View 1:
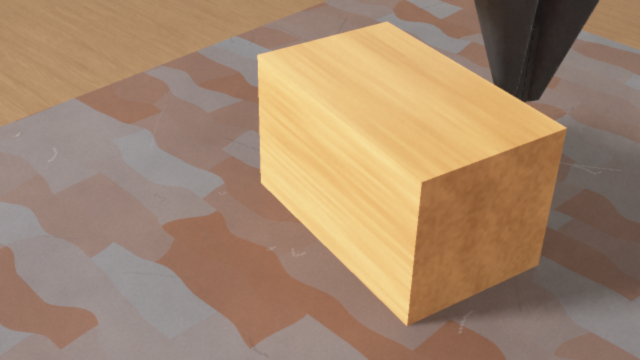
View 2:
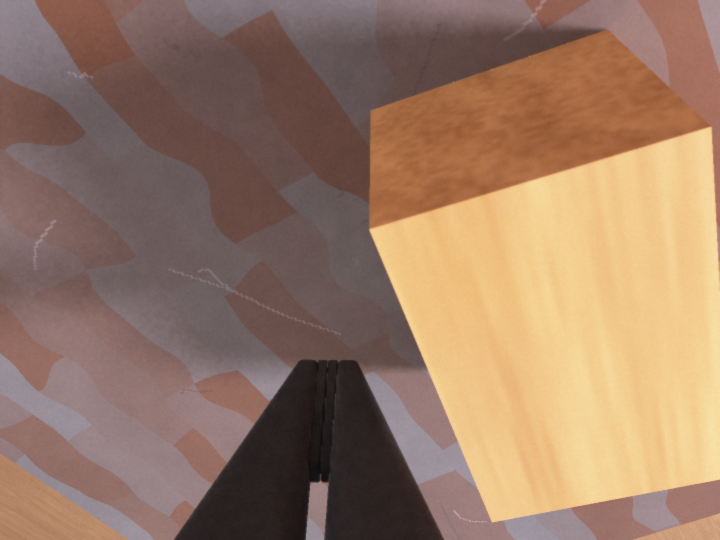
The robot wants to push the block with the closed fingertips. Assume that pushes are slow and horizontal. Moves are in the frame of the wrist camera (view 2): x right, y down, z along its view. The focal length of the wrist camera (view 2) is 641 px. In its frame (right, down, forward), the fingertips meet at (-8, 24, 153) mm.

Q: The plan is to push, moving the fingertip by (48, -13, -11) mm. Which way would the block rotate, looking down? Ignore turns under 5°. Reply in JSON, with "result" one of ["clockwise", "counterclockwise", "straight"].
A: {"result": "straight"}

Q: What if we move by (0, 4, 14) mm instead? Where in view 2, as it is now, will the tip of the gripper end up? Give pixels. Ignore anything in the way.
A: (331, 377)

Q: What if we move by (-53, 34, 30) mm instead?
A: (146, 470)
